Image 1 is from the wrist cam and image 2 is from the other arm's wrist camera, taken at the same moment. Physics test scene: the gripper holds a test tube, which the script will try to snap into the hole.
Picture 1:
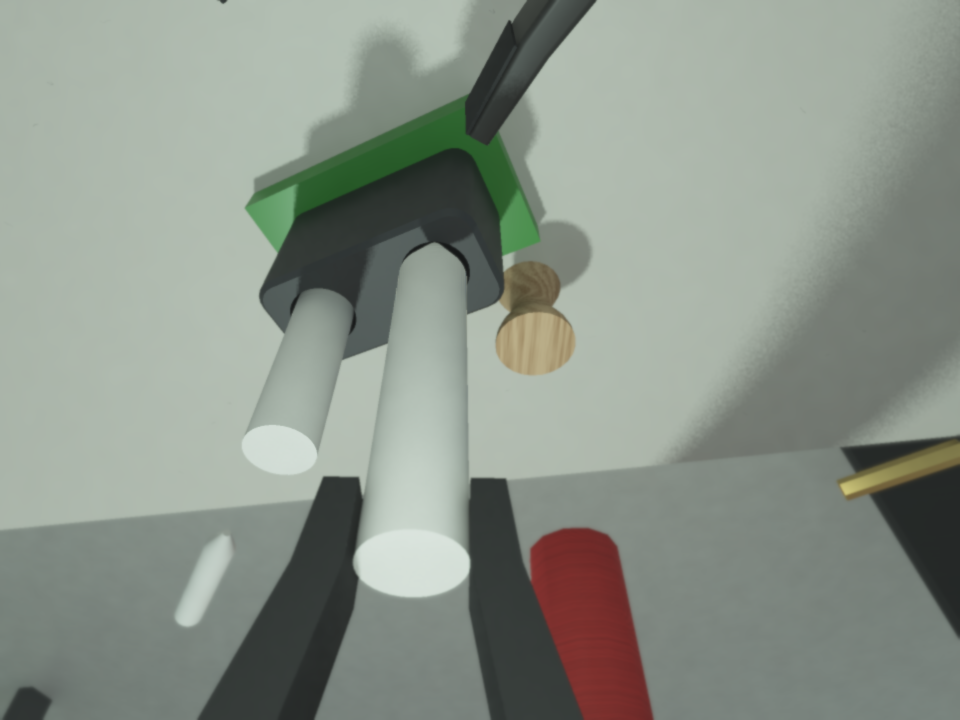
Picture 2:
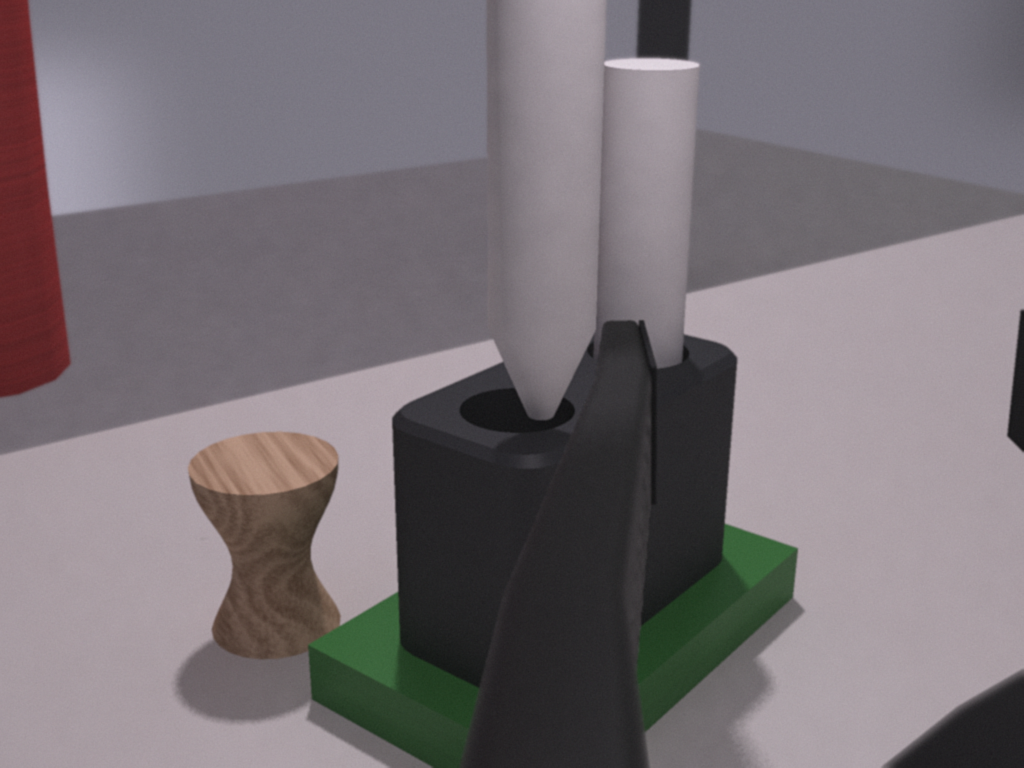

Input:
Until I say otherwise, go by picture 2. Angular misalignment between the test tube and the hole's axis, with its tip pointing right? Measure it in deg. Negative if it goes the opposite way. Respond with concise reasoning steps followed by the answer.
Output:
Tip at [540, 414]
50 mm back along its center line: [544, 159]
If it were straight, that would be at [544, 157]
The difference has a component of 0.0 px left
At about 5.61 px/mm, that's 0.0 / 5.61 = 0.0 mm
Its rear end leans asin(0.0 / 50) = 0° that way
Answer: 0
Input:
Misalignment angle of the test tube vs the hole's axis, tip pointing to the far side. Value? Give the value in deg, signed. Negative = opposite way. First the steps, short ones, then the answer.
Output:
Tip at [540, 414]
50 mm back along its center line: [544, 159]
If it were straight, that would be at [544, 157]
The difference has a component of 1.7 px to the near side
At about 1.09 px/mm, that's 1.7 / 1.09 = 1.6 mm
Its rear end leans asin(1.6 / 50) = 2° that way, so its tip points to the far side
Answer: 2
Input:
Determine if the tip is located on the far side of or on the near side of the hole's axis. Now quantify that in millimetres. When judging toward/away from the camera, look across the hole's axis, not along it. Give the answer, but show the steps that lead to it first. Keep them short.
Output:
Picture 2: tip at [540, 414], hole at [517, 409]
Picture 1: tip at [434, 249], hole at [435, 272]
Let g be the gap along the axis, d the offset away from picture 2's camera, and s the offset to the right in picture 2
s ≈ 4.7 mm
In picture 2 it looks -1.0 mm out along the axis: 0.92 g + 0.39 d = -1.0
In picture 1 it looks -7.3 mm out along the axis: 0.52 g + 0.79 d - 0.32 s = -7.3
Solving: g = 2.8 mm, d = -9.2 mm
Answer: 9.2 mm to the near side
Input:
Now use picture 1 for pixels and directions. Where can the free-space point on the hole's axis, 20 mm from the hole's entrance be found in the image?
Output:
[432, 306]
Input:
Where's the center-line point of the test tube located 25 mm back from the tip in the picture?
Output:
[431, 290]
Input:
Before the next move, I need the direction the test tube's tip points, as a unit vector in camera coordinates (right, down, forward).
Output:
[-0.02, -0.62, 0.79]
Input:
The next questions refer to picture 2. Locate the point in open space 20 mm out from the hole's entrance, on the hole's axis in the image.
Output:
[517, 315]
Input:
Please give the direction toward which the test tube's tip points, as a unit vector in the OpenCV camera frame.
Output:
[0.00, 0.92, 0.40]
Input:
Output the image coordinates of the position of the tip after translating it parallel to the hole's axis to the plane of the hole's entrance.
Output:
[540, 427]
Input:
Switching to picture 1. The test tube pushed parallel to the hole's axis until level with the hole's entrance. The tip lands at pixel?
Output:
[435, 245]
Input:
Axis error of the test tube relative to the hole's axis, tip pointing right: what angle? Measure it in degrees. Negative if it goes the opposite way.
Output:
-1
